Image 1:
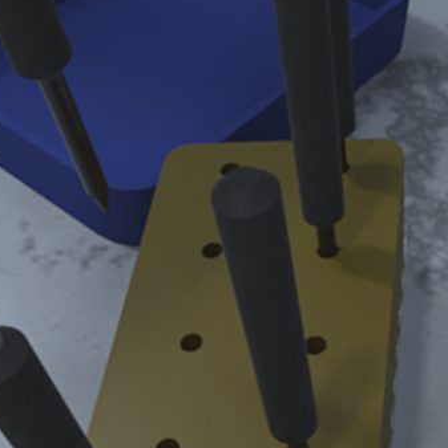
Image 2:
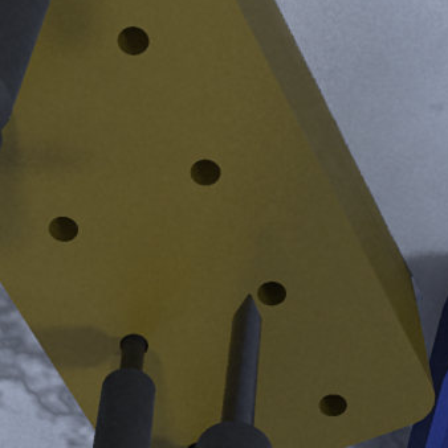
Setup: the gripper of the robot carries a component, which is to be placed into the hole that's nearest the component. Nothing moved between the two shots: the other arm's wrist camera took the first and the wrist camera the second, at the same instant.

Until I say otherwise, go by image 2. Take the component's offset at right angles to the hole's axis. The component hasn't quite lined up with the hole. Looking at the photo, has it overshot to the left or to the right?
It has overshot to the right.

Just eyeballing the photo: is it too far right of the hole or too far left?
It's too far right.

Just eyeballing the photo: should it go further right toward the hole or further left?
It should go further left.

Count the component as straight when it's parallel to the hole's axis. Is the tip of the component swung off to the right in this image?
Yes.

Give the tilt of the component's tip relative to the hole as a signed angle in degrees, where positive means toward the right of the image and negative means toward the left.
+3.3°

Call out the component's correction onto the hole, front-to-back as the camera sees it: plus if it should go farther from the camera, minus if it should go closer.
+2.4 mm

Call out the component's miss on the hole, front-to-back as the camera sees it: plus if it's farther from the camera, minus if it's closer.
-2.4 mm

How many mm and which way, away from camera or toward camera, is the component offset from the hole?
2.4 mm toward the camera.

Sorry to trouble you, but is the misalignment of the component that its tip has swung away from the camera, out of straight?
Yes

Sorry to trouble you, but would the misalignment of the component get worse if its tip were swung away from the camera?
Yes

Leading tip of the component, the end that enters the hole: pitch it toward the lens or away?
Toward the lens
